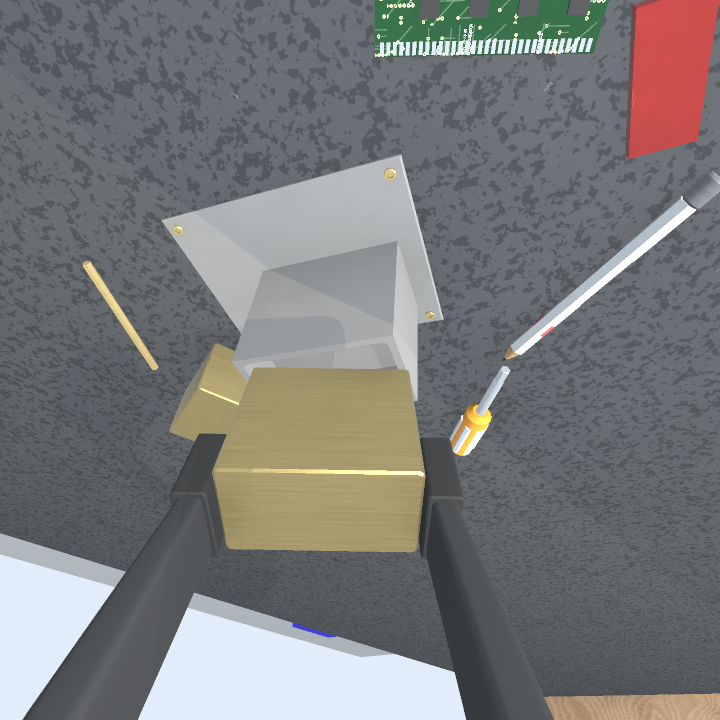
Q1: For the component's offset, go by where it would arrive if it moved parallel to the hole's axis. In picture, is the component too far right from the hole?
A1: Yes

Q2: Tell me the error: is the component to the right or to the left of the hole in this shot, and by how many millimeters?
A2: To the right, 3.1 millimeters

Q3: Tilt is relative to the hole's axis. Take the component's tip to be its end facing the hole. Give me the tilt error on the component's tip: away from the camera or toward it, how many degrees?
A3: Away from the camera, 19.2°

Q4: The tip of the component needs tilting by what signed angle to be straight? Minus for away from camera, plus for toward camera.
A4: +19.2°

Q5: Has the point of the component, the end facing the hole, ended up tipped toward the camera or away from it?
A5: Away from it

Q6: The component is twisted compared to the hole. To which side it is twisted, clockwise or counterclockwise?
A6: Clockwise

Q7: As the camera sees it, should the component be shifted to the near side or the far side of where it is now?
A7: the near side

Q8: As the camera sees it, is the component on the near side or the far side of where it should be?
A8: the far side
